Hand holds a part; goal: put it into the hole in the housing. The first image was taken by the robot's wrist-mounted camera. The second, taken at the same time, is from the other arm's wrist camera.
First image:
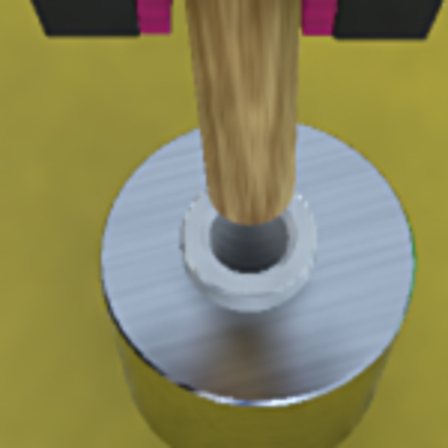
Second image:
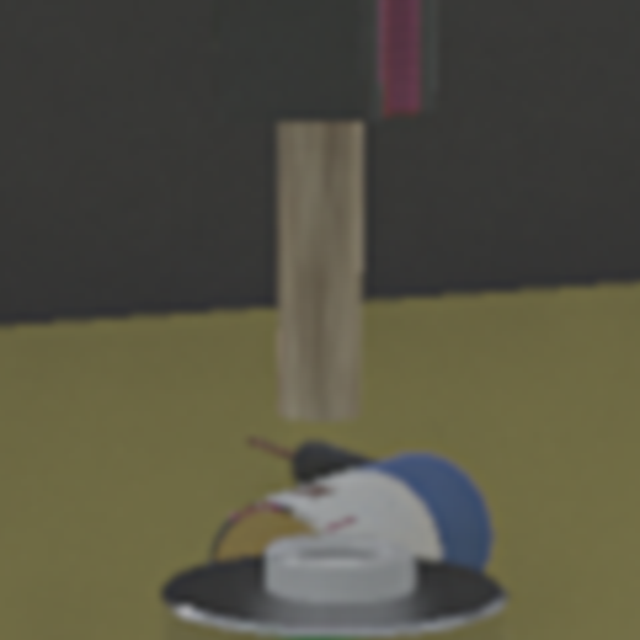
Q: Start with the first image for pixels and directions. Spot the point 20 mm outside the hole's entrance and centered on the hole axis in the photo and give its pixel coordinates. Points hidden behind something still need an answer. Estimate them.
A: [251, 149]
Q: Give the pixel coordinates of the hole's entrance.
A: [248, 233]
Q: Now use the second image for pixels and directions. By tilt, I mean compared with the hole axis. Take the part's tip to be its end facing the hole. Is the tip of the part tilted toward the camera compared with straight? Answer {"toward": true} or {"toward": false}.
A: {"toward": true}
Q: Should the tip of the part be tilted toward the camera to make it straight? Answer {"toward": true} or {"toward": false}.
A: {"toward": false}
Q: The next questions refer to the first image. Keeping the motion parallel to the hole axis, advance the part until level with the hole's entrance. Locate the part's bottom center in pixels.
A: [248, 250]
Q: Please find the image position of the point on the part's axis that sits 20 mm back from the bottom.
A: [246, 78]
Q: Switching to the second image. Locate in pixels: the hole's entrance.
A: [338, 548]
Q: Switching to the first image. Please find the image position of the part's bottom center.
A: [250, 185]
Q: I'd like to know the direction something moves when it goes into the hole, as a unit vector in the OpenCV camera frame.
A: [-0.01, 0.34, 0.94]
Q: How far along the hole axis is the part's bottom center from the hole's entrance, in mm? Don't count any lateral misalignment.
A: 16.2 mm
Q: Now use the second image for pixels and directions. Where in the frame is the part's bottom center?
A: [319, 414]
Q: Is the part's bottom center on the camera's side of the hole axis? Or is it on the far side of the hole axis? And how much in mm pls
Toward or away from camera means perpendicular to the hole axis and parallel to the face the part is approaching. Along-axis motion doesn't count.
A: 0.7 mm to the far side
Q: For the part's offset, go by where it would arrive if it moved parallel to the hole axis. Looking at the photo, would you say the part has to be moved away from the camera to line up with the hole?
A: No
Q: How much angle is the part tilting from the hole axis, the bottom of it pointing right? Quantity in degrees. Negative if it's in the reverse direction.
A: -1
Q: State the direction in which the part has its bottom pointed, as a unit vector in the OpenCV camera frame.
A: [0.00, 1.00, 0.00]
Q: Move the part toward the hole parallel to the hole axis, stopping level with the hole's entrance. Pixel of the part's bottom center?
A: [320, 547]
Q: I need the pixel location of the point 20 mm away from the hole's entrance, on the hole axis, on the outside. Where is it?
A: [337, 384]
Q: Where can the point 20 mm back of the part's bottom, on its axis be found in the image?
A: [320, 249]
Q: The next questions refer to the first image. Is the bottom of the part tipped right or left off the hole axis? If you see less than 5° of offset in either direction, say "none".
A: none
